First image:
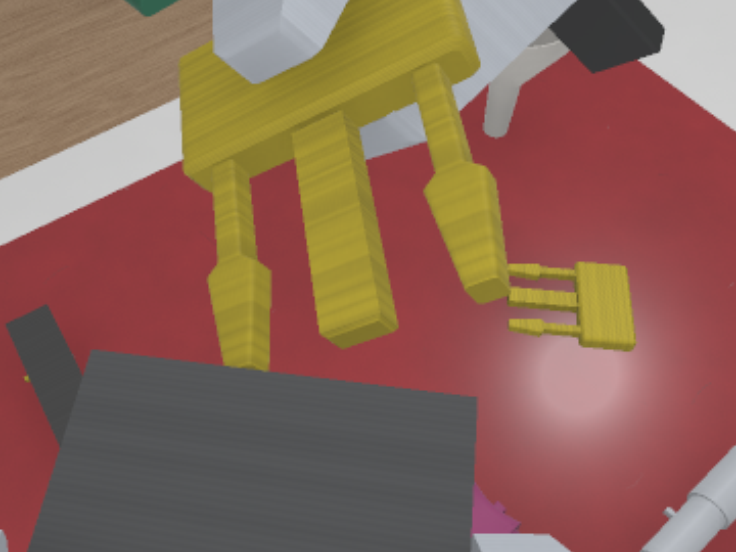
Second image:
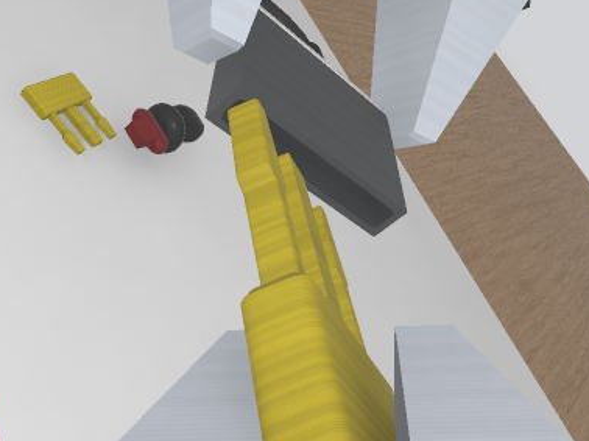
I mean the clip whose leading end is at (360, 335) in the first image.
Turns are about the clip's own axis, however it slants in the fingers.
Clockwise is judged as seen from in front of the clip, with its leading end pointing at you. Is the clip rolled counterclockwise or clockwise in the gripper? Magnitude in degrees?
clockwise, 15 degrees
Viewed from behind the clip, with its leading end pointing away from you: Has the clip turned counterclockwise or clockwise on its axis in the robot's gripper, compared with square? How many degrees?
counterclockwise, 15 degrees
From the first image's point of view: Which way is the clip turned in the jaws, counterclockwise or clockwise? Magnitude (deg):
clockwise, 15 degrees
